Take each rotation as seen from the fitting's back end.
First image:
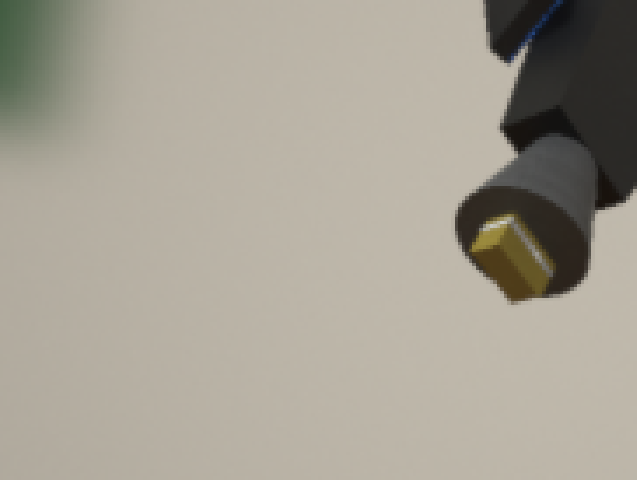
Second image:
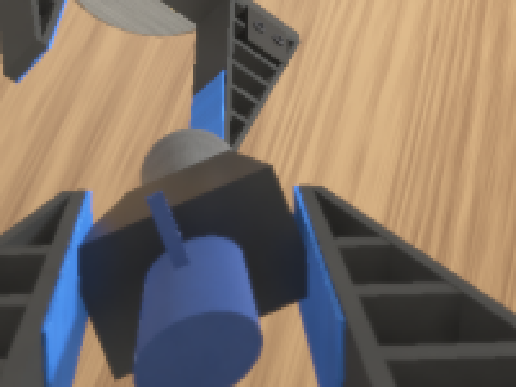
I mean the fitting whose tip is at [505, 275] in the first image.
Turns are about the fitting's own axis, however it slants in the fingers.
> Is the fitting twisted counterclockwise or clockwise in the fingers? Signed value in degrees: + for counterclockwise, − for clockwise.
21
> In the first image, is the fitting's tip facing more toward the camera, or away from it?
toward
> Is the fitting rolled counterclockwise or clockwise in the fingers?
counterclockwise
